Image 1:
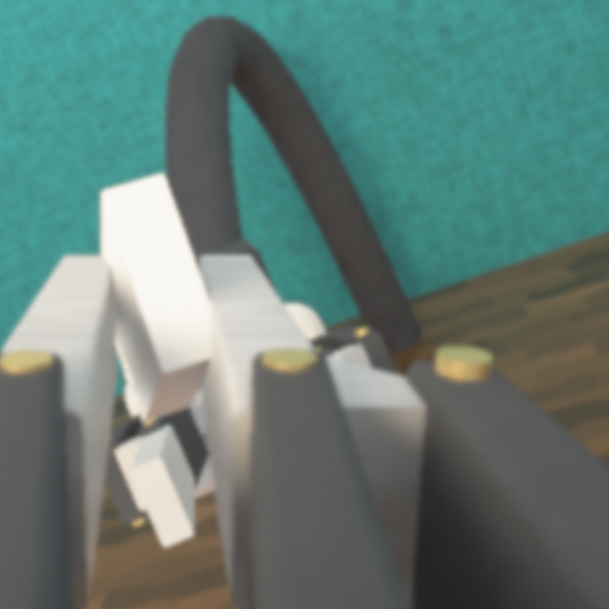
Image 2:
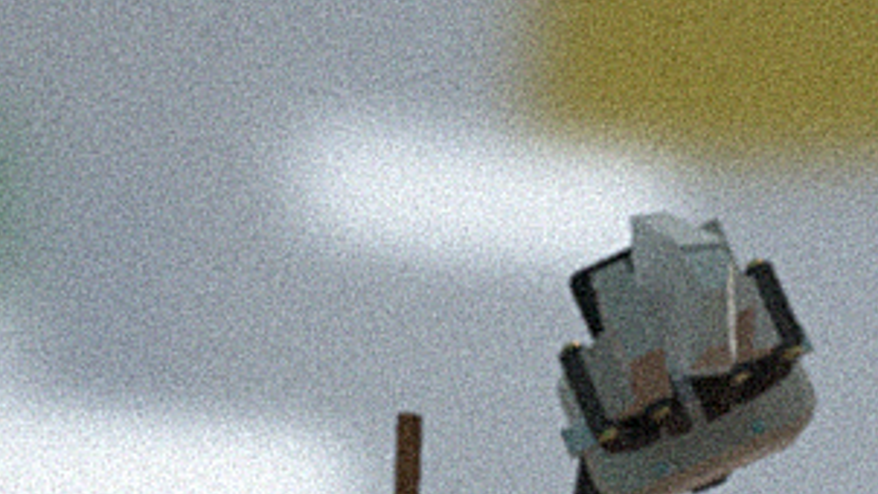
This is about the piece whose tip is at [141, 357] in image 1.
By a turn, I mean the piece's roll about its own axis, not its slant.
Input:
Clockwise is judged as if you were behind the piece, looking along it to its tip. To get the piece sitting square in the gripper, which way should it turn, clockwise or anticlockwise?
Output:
clockwise
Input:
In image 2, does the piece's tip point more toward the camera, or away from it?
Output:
toward
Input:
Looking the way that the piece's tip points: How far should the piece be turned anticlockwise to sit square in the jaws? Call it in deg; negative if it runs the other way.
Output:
-18
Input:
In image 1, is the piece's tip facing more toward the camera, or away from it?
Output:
away
